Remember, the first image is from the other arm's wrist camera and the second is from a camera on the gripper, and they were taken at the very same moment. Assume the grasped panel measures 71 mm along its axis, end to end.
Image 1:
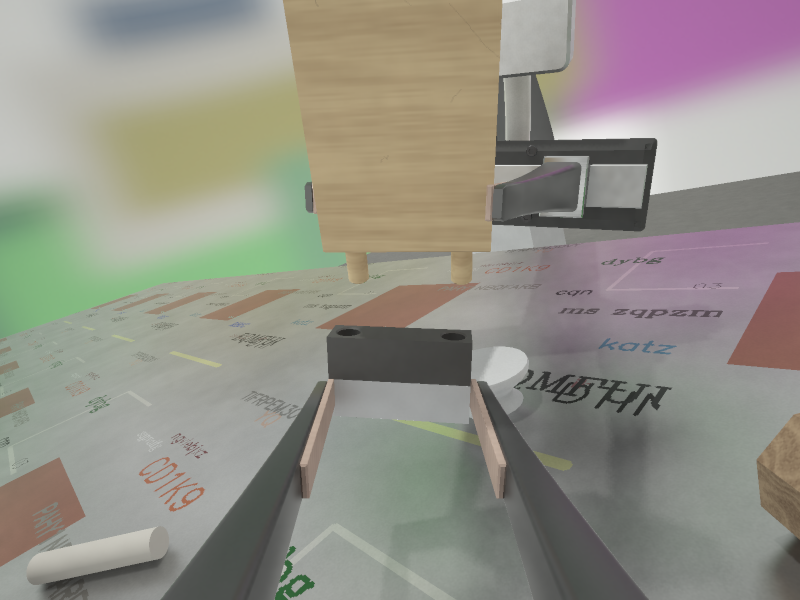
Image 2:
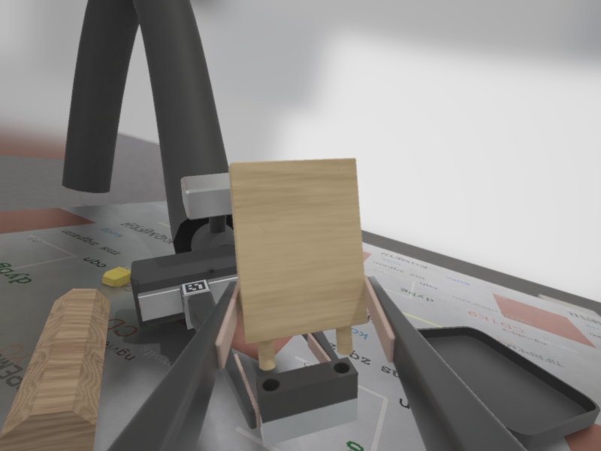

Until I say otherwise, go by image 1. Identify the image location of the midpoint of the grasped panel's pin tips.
x=409, y=280
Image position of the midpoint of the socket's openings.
x=400, y=333
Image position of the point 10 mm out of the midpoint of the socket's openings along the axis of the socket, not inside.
x=400, y=298
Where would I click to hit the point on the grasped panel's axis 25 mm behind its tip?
x=404, y=195
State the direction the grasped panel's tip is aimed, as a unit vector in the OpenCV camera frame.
[0.06, 0.85, 0.52]
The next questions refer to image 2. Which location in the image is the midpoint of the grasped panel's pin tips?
x=307, y=359
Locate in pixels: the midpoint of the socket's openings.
x=307, y=375
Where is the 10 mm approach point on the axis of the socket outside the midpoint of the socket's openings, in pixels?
x=306, y=354
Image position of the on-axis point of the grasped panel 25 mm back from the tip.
x=302, y=291
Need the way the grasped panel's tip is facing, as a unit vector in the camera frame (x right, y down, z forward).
[0.08, 1.00, 0.04]
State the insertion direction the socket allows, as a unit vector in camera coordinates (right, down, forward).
[0.03, 0.95, 0.30]
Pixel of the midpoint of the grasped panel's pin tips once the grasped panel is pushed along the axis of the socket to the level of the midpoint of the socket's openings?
x=308, y=389
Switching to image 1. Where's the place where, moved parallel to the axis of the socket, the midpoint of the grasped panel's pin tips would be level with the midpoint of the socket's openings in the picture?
x=409, y=325
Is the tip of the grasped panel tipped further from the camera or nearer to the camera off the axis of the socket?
further
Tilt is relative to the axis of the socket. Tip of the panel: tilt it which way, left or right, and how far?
3° to the left
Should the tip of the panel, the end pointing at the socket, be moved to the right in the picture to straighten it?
No
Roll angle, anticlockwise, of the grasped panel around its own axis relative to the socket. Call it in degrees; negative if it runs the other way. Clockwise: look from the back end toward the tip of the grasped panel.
-1
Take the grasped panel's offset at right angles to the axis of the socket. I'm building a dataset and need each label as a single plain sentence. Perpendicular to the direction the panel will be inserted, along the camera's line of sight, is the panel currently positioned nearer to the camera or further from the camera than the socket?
It is positioned further from the camera.
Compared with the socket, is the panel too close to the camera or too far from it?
Too far
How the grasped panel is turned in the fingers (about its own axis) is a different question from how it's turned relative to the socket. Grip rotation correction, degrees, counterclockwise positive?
-15°
